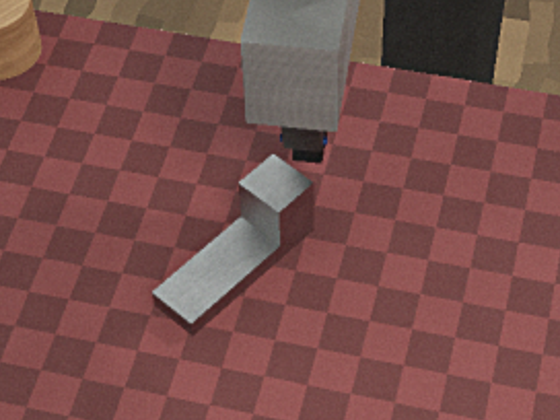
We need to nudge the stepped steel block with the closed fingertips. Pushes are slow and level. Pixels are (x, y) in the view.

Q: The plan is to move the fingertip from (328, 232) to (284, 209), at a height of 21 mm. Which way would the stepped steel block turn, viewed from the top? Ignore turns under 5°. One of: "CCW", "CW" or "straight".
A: CCW
